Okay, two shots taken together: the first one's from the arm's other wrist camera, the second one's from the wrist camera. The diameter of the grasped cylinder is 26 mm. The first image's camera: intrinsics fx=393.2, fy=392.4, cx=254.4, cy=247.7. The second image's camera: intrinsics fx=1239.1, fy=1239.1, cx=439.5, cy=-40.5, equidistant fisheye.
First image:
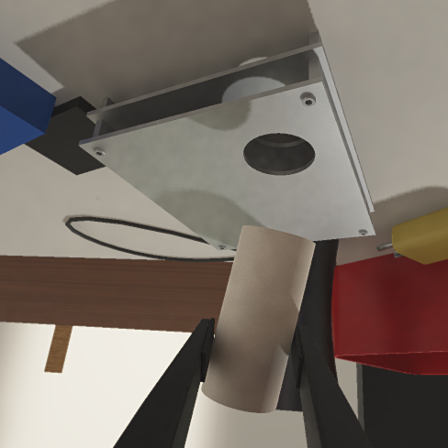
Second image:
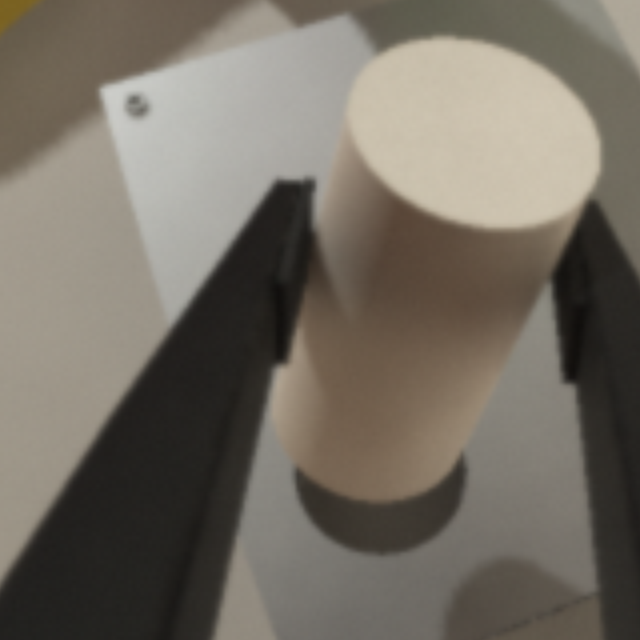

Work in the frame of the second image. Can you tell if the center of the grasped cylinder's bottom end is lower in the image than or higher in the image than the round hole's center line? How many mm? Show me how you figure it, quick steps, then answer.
Tip at (369, 415), round hole at (380, 471)
Gap along the axis ≈ 32.4 mm
Pushed straight in, it lands at (372, 466)
Its miss has a component of 4.8 px toward the top of the picture
Scale that way ≈ 6.1 px/mm
Offset = 4.8 / 6.1 = 0.8 mm
So: 0.8 mm higher
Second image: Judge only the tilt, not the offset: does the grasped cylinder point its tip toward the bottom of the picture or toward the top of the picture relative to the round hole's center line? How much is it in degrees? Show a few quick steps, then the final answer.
Tip at (369, 415)
50 mm back along its center line: (461, 169)
If it were straight, that would be at (363, 283)
The difference has a component of 127.9 px toward the top of the picture
At about 9.19 px/mm, that's 127.9 / 9.19 = 13.9 mm
Its rear end leans asin(13.9 / 50) = 16° that way, so its tip points toward the bottom of the picture
So: 16° down
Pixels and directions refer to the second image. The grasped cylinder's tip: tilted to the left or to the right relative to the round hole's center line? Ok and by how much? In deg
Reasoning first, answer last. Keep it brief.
Tip at (369, 415)
50 mm back along its center line: (461, 169)
If it were straight, that would be at (363, 283)
The difference has a component of 97.5 px to the right
At about 10.1 px/mm, that's 97.5 / 10.1 = 9.7 mm
Its rear end leans asin(9.7 / 50) = 11° that way, so its tip points to the left
So: 11° left
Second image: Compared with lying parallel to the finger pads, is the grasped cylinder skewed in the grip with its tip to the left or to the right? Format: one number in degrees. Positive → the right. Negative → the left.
-10
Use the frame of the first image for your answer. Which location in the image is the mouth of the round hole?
(278, 156)
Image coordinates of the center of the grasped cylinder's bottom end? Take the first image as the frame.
(278, 235)
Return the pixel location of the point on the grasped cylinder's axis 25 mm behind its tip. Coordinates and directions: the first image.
(261, 305)
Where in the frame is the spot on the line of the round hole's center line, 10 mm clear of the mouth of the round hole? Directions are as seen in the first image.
(277, 178)
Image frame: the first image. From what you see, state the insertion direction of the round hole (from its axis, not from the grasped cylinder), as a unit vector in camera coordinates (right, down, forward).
[0.06, -0.93, 0.37]
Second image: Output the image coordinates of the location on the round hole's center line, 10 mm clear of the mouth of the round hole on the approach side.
(380, 458)
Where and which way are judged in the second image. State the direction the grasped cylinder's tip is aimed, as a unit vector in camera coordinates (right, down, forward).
[-0.23, 0.77, 0.59]
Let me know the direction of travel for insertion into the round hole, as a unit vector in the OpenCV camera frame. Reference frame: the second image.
[-0.04, 0.58, 0.81]
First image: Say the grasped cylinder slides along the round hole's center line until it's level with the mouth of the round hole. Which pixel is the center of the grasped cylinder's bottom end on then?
(282, 157)
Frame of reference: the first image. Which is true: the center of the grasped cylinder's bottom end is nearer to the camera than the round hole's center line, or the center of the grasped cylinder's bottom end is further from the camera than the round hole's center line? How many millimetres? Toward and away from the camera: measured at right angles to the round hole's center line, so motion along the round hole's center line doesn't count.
0.8 mm further
